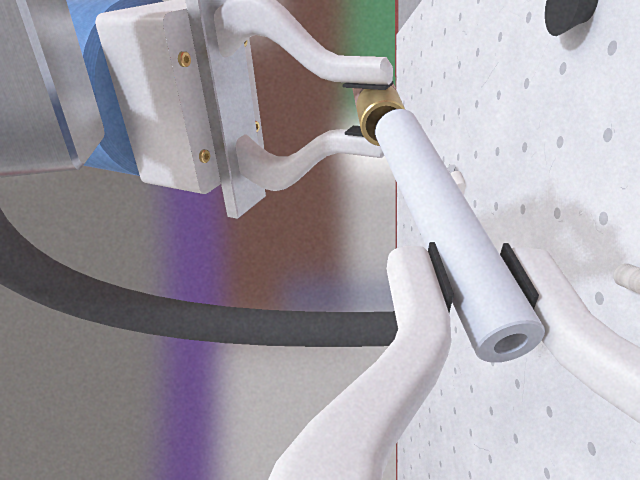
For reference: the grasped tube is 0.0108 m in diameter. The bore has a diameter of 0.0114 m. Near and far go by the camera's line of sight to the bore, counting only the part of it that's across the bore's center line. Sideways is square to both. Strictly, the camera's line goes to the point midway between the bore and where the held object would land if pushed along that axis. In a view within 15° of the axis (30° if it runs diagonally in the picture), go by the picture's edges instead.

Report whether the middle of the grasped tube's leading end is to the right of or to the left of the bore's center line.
right
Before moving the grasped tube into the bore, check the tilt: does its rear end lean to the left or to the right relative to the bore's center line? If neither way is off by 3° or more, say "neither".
right
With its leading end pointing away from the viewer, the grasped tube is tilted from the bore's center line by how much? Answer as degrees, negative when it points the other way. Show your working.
If it were straight, the grasped tube would be seen about 23° from end-on
It's seen about 35° from end-on
Its rear end leans 35 - 23 = 12° away from the viewer, so its leading end points toward the viewer
Answer: -12
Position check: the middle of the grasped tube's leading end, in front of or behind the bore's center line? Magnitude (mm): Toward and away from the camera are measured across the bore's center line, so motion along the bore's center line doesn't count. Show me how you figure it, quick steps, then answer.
Leading end at (396, 128), bore at (384, 124)
Gap along the axis ≈ 22.7 mm
Pushed straight in, it lands at (385, 99)
Its miss has a component of 23.0 px toward the viewer
Scale that way ≈ 3.24 px/mm
Offset = 23.0 / 3.24 = 7.1 mm
Answer: in front, 7.1 mm
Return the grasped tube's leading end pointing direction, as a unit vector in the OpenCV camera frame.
[-0.16, -0.68, 0.72]
